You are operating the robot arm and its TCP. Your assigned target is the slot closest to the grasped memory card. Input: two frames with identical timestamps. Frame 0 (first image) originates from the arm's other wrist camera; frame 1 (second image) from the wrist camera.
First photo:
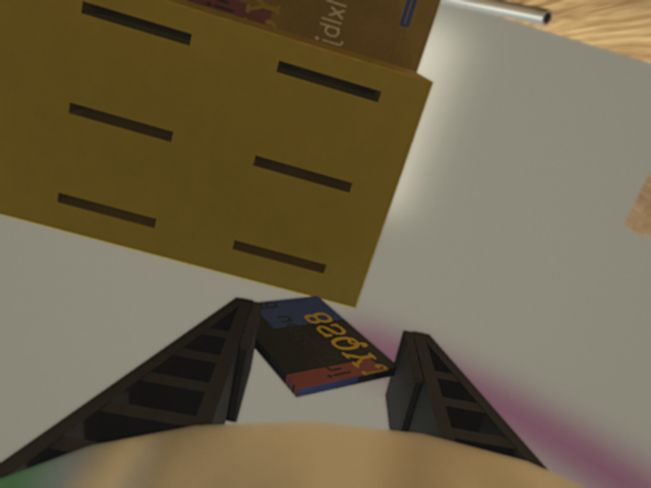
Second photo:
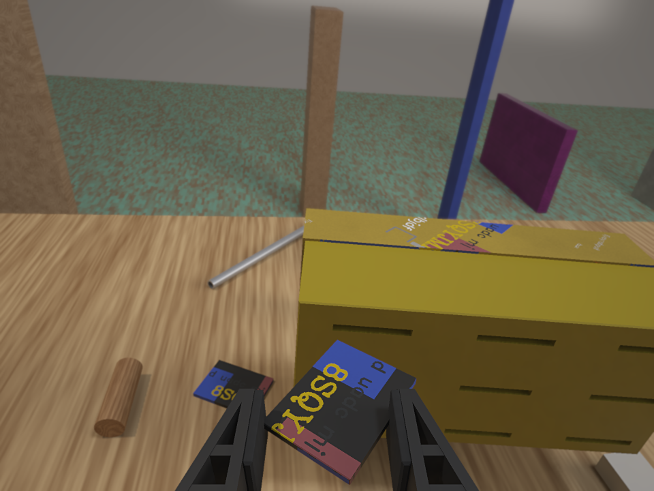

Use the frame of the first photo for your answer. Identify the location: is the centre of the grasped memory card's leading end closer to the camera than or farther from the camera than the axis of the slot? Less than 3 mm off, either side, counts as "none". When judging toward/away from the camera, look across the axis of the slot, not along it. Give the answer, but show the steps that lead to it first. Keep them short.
The first photo: leading end at (273, 303), slot at (279, 257)
The second photo: leading end at (375, 360), slot at (372, 330)
Let g be the gap along the axis, d the offset away from the first photo's camera, and s the offset to the right in the first photo
s ≈ 1.0 mm
In the first photo it looks 10.9 mm out along the axis: 0.39 g + 0.92 d - 0.01 s = 10.9
In the second photo it looks 7.9 mm out along the axis: 0.68 g - 0.73 d - 0.12 s = 7.9
Solving: g = 16.9 mm, d = 4.7 mm
=> Farther
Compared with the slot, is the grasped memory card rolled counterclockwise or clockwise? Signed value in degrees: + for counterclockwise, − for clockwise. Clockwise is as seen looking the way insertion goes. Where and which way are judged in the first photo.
5
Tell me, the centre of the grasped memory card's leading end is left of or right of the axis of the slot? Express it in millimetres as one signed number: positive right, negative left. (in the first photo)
1.0
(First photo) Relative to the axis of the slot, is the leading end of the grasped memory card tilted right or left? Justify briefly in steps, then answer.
Leading end at (273, 303)
30 mm back along its center line: (345, 375)
If it were straight, that would be at (257, 378)
The difference has a component of 87.4 px right
At about 5.28 px/mm, that's 87.4 / 5.28 = 16.6 mm
Its back end leans asin(16.6 / 30) = 34° that way, so its leading end points left
=> Left
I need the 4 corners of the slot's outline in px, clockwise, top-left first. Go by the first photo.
(234, 240), (326, 265), (324, 273), (232, 249)
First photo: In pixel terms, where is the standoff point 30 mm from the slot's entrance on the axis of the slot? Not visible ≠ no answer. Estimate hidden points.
(267, 311)
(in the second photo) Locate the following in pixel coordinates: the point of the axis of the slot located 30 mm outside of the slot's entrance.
(381, 413)
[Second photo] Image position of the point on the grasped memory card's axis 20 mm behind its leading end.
(333, 413)
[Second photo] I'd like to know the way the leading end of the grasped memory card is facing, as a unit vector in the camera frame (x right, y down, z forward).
[0.57, -0.45, 0.69]
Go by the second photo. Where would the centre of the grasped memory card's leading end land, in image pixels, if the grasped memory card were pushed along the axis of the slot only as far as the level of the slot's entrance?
(370, 318)
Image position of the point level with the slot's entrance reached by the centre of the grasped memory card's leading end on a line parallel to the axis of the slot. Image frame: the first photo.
(279, 274)
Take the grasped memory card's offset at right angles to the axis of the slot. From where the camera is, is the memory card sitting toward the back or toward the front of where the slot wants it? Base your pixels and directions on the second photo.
front
